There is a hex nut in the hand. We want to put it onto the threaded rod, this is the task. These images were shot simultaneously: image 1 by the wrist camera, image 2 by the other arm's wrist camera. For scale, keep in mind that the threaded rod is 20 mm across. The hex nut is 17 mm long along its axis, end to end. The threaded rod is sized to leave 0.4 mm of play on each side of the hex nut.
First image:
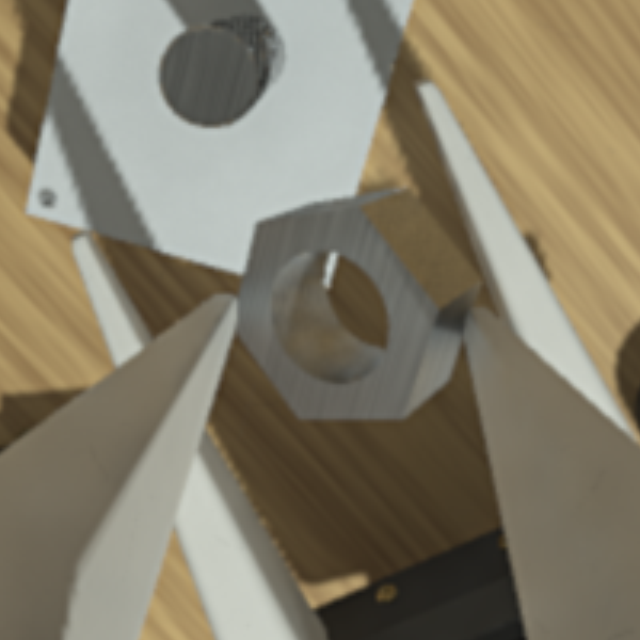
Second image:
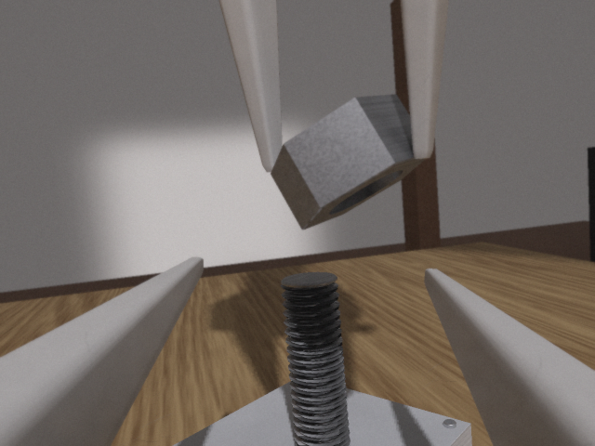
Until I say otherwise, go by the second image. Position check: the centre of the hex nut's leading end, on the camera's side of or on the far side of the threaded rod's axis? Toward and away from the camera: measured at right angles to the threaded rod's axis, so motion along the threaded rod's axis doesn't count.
Camera's side

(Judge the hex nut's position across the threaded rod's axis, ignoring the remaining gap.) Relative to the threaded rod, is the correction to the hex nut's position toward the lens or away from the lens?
Away from the lens

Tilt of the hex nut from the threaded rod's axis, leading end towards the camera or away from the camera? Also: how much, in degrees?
Towards, 12.5°

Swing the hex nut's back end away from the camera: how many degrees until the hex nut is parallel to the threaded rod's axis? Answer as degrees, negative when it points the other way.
-12.5

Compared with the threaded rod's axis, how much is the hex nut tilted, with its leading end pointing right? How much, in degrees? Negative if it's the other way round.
25.3

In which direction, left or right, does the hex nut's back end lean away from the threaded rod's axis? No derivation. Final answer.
Left

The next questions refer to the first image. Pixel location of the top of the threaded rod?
(207, 78)

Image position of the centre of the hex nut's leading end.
(379, 289)

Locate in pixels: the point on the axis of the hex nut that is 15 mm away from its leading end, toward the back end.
(334, 314)

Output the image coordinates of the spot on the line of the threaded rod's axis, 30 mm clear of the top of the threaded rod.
(176, 96)

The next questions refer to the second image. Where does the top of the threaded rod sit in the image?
(308, 277)

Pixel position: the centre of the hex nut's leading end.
(365, 193)

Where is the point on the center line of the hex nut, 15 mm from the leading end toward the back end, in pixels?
(335, 141)

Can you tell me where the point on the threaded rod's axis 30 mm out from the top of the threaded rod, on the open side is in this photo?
(301, 189)

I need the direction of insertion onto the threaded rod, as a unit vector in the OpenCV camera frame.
[0.08, 0.99, 0.09]

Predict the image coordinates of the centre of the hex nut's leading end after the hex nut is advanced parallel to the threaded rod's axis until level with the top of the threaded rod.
(373, 307)

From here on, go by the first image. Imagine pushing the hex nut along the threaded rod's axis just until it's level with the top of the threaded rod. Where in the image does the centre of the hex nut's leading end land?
(377, 242)
